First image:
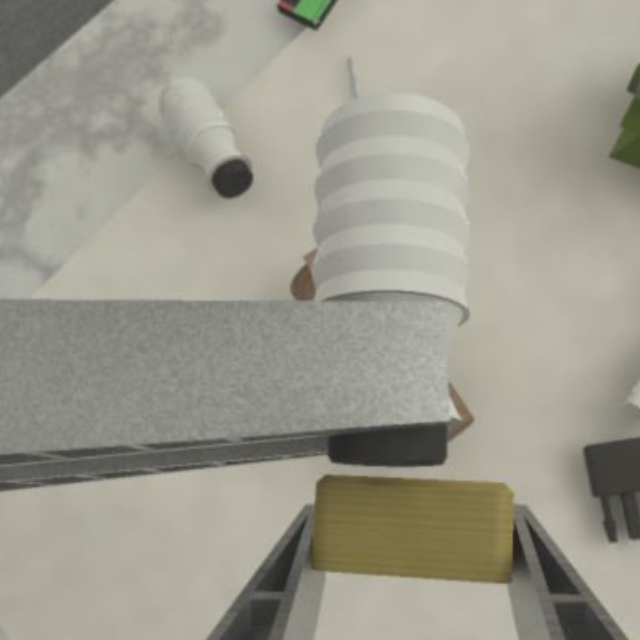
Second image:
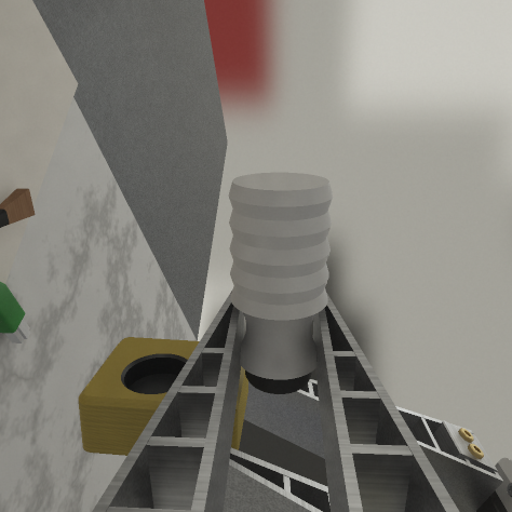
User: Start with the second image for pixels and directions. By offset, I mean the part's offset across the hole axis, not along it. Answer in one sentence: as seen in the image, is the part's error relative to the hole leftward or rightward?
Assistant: Its error is rightward.

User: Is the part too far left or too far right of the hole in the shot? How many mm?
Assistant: Right, 32.9 mm

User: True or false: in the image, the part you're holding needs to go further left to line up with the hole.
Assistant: True

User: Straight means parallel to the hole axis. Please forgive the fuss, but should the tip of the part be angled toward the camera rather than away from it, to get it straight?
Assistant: Yes

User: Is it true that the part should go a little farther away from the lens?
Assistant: Yes
